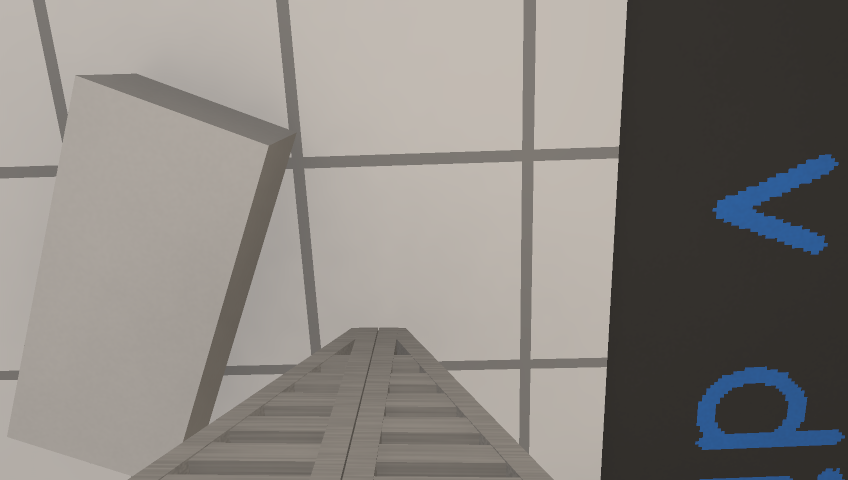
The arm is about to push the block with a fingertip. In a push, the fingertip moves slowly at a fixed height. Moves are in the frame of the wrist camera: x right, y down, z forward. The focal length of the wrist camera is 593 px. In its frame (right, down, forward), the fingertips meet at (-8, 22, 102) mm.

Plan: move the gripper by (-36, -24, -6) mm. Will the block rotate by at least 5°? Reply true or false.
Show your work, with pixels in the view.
The push goes from (379, 366) to (153, 229).
In the view, it goes mostly left.
The center of mass is at (153, 283). Projected to the push's height, it's at (148, 286).
The push's line passes above the center of mass.
Pushing left, above the center of mass, turns it counterclockwise.
Answer: true
